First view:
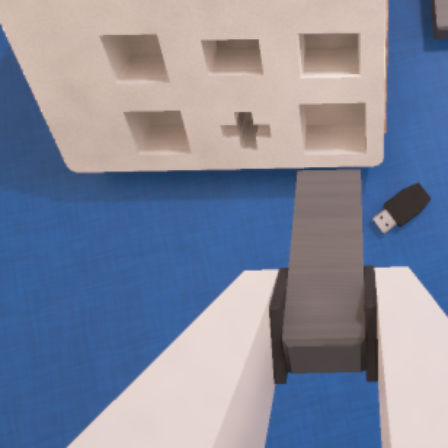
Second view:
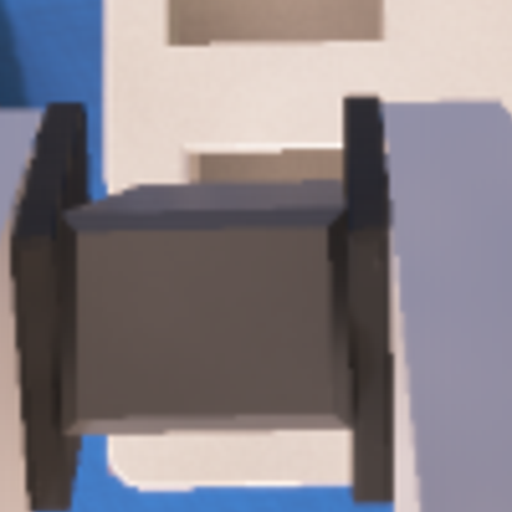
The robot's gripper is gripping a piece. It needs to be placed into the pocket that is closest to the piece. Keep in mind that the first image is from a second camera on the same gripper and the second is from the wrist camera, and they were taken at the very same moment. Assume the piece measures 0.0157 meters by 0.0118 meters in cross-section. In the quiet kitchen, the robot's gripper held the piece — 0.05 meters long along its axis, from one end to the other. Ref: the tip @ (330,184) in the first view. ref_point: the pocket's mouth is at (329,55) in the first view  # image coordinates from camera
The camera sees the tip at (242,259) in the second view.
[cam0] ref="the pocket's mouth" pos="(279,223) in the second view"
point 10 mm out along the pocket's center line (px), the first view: (329,72)
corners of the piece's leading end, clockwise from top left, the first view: (301,170), (356,169), (357,197), (304,199)
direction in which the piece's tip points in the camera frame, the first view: [-0.02, -0.67, 0.74]
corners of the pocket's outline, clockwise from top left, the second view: (187,151), (368,147), (372,296), (189,301)
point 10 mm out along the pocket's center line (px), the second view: (277,228)
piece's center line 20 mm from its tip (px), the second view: (229,279)
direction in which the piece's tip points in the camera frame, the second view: [0.00, 0.15, 0.99]
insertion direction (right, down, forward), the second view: [0.00, 0.16, 0.99]
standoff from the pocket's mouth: 62.1 mm
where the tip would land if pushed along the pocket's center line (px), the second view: (266,221)
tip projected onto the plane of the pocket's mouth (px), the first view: (334,56)
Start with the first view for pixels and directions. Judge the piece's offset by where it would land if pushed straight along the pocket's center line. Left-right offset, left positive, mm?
-1.4 mm
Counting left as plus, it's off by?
-1.4 mm
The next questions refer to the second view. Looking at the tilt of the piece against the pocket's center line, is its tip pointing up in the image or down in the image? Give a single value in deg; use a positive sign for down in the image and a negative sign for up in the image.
0
